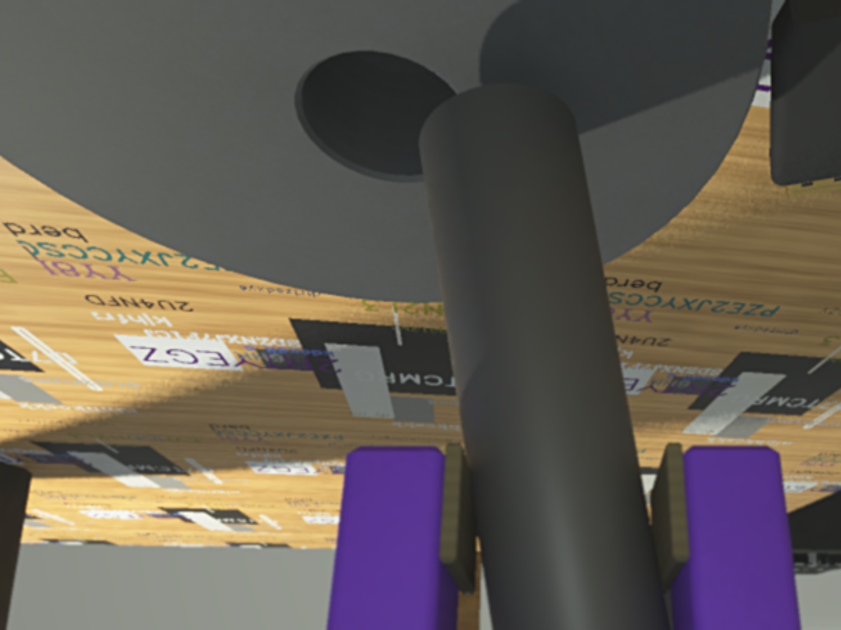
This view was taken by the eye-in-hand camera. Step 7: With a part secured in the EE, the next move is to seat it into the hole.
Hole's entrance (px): (387, 124)
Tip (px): (499, 142)
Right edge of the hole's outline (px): (470, 137)
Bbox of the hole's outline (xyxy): [300, 56, 470, 179]
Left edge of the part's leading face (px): (419, 142)
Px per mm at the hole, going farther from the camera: 4.9
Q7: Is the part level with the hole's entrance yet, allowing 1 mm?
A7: No
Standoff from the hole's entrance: 6.4 mm
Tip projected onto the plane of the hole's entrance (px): (500, 104)
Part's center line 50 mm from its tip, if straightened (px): (492, 478)
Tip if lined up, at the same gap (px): (385, 161)
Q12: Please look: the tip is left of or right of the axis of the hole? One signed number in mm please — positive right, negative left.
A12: 16.1
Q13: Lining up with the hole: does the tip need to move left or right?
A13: Left
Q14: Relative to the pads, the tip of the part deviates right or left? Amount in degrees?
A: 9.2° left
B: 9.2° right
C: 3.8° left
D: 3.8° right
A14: A
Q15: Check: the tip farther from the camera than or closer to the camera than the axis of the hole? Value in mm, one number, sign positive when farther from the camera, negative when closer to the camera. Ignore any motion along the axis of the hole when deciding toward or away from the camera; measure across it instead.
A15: -7.3
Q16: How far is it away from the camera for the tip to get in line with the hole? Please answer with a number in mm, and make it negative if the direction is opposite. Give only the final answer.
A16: 7.3
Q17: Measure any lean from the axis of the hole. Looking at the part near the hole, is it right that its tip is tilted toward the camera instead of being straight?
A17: Yes
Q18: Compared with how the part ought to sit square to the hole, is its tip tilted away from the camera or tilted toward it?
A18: Toward it
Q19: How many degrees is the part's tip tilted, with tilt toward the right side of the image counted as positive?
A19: -10.0°
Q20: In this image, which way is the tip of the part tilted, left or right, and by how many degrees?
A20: Left, 10.0 degrees
